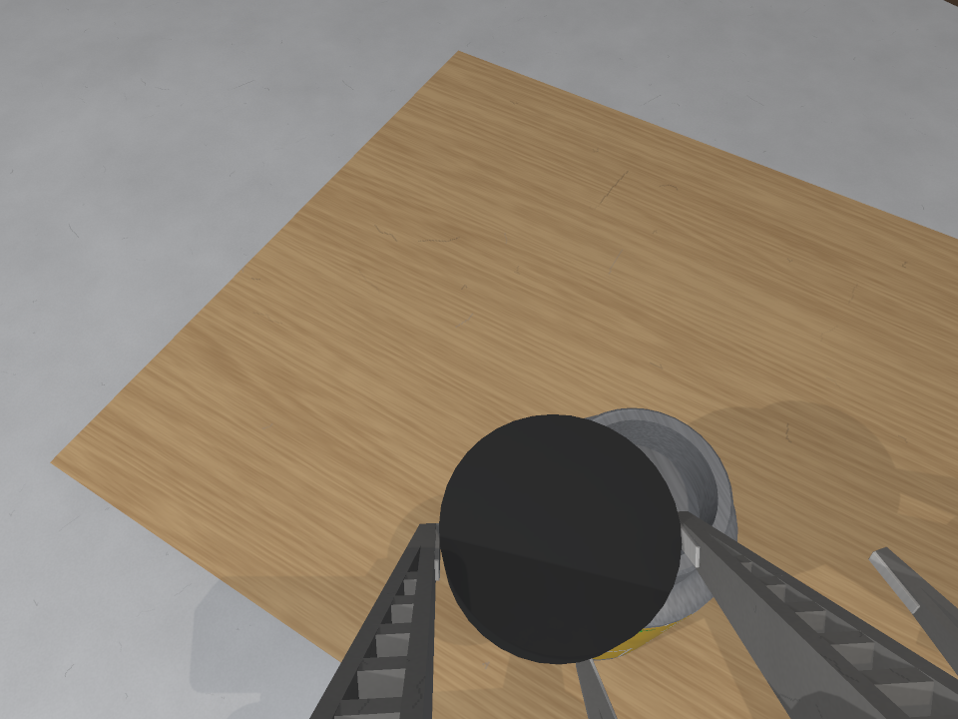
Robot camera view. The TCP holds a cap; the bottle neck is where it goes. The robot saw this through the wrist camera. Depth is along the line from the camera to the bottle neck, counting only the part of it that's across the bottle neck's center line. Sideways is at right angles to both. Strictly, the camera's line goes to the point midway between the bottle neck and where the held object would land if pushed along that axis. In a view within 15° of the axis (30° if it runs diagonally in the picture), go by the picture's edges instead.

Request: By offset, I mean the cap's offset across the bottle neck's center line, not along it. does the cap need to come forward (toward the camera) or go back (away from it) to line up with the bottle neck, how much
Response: back, 27.5 mm

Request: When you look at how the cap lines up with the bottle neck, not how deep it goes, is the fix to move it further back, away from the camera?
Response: Yes

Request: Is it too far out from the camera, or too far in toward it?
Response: Too far in toward the camera, 27.5 mm.

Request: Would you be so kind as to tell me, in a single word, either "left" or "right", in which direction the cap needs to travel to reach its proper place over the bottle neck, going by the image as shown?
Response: right

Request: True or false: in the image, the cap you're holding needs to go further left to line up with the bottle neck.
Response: False

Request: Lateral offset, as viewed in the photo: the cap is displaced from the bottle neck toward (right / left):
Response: Left

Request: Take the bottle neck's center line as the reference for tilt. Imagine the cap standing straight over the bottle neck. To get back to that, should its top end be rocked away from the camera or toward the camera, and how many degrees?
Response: Away from the camera, 2 degrees.
